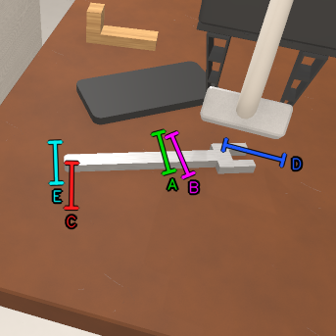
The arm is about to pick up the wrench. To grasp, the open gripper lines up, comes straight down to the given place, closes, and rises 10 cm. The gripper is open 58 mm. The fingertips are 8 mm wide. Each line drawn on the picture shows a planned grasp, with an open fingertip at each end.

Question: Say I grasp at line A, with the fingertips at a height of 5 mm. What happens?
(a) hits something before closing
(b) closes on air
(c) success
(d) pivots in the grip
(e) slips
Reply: c
